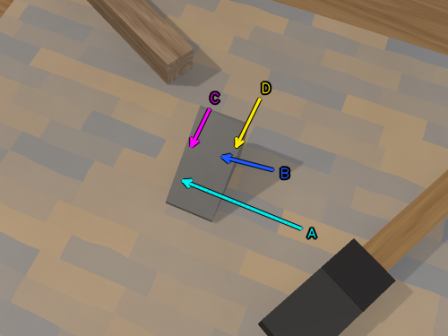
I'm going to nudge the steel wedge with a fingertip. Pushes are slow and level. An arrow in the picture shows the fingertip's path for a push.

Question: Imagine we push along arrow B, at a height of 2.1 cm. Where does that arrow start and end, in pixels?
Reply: From [272, 169] to [222, 156]

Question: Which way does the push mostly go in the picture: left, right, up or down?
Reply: left

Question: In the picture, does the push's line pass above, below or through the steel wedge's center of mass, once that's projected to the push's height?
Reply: Through it

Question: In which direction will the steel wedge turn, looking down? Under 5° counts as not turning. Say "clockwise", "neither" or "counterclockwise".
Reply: neither
